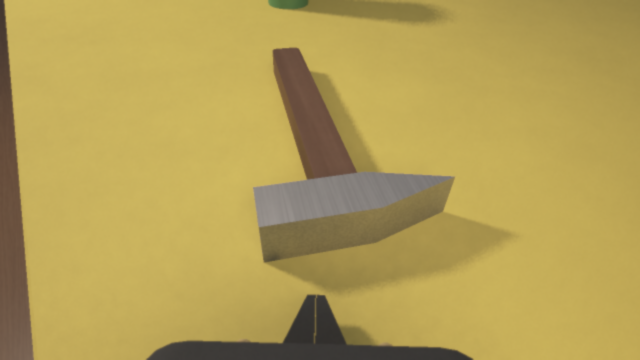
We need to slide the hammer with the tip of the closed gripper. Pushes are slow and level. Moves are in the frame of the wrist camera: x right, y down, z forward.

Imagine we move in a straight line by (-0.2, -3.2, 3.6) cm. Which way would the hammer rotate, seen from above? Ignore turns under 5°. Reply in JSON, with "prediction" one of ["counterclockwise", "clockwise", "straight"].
{"prediction": "clockwise"}
